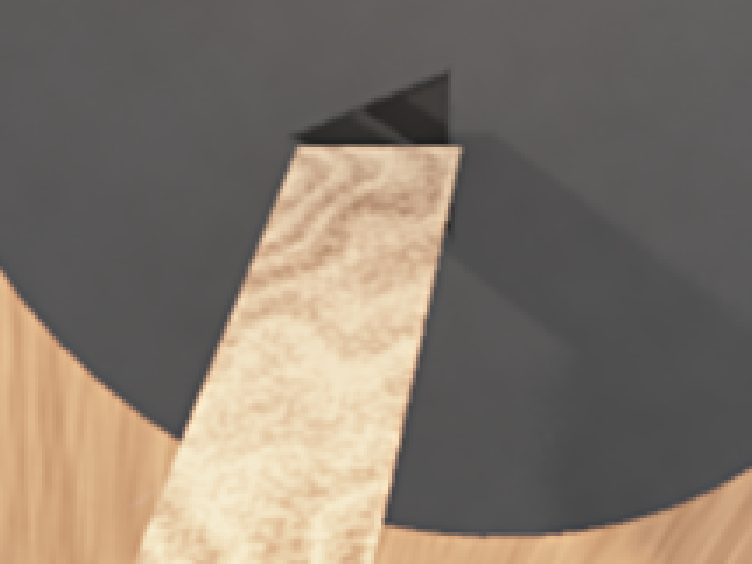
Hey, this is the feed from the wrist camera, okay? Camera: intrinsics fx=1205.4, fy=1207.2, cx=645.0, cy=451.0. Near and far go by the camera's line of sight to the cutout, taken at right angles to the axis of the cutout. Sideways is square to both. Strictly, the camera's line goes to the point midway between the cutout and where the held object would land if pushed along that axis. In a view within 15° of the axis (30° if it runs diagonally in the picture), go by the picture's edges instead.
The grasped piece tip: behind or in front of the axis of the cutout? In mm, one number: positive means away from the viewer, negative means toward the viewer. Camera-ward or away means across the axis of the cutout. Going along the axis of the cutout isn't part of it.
-1.2
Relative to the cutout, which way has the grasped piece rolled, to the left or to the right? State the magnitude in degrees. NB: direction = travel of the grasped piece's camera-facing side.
24 degrees right
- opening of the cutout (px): x=395, y=153
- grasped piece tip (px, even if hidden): x=387, y=184
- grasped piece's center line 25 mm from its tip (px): x=363, y=270
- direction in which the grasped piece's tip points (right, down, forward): [0.00, -0.70, 0.71]
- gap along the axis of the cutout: 11.0 mm
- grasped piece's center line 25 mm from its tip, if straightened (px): x=350, y=268
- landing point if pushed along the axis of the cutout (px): x=402, y=151
